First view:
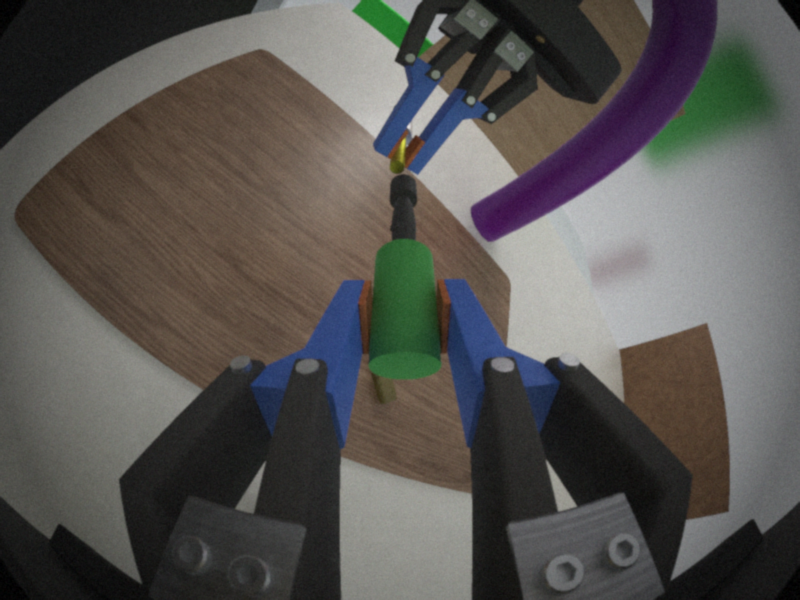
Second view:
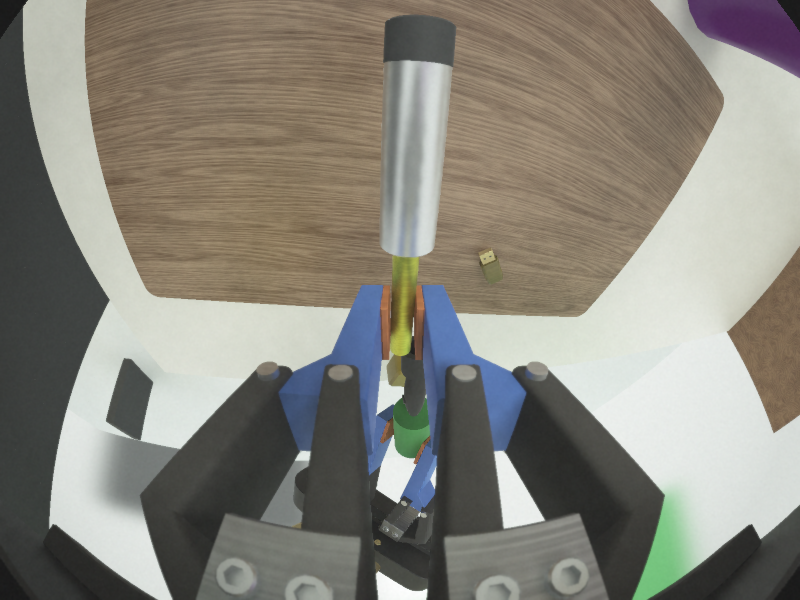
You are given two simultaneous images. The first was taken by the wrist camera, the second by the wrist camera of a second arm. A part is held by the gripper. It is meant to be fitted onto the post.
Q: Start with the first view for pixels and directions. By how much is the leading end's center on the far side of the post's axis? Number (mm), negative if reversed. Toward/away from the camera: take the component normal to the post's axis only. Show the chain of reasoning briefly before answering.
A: The first view: leading end at (403, 184), post at (397, 167)
The second view: leading end at (417, 347), post at (400, 347)
Let g be the gap along the axis, d the offset away from the first view's camera, and s the offset to the right in the first view
s ≈ 3.9 mm
In the first view it looks 8.8 mm out along the axis: 0.47 g + 0.88 d - 0.02 s = 8.8
In the second view it looks -0.8 mm out along the axis: 0.66 g - 0.66 d + 0.35 s = -0.8
Solving: g = 4.4 mm, d = 7.7 mm
Answer: 7.7
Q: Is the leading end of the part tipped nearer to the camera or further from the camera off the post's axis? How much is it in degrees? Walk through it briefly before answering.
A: Leading end at (403, 184)
50 mm back along its center line: (403, 252)
If it were straight, that would be at (399, 249)
The difference has a component of 2.6 px further from the camera
At about 1.81 px/mm, that's 2.6 / 1.81 = 1.4 mm
Its rear end leans asin(1.4 / 50) = 2° that way, so its leading end points nearer to the camera
Answer: 2° nearer
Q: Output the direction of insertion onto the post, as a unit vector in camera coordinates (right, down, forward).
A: [0.03, -0.80, 0.61]
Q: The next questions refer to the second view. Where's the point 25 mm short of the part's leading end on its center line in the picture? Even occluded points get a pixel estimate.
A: (415, 382)
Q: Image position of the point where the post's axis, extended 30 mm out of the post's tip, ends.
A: (397, 390)
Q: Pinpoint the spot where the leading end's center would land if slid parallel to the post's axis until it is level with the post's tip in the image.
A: (418, 339)
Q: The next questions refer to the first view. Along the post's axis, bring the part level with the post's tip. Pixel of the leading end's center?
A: (403, 180)
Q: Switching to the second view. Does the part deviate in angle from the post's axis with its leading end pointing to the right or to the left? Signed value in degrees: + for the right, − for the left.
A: -3
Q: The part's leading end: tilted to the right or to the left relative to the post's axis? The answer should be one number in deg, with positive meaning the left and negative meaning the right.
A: 3
